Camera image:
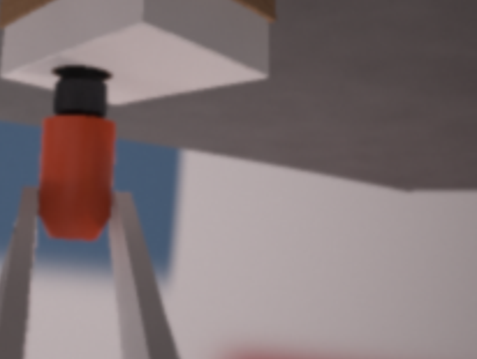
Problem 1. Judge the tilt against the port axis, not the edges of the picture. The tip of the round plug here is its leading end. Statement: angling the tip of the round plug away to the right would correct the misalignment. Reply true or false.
true

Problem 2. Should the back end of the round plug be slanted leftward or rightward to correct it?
It should be slanted leftward.

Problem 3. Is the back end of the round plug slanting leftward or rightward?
It slants rightward.
